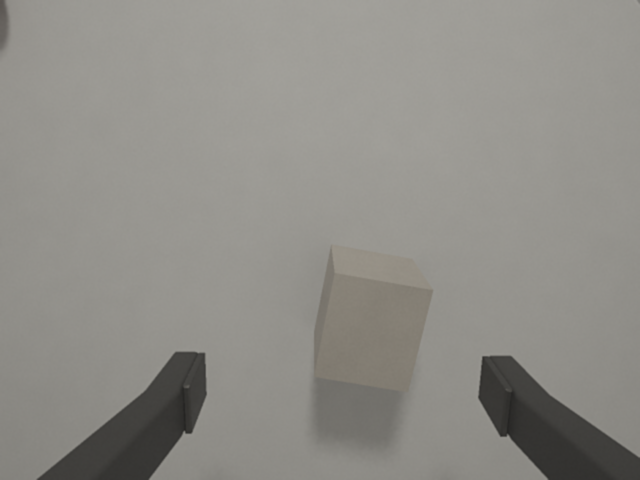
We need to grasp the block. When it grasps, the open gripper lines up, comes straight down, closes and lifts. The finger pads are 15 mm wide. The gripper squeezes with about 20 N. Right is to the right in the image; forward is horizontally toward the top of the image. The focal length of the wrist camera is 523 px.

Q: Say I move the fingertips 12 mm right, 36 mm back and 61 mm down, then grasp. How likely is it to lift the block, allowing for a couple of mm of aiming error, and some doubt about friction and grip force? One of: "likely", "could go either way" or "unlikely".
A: unlikely

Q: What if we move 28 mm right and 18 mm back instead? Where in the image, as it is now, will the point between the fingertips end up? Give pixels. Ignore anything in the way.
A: (432, 426)

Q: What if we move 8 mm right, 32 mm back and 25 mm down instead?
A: (359, 421)
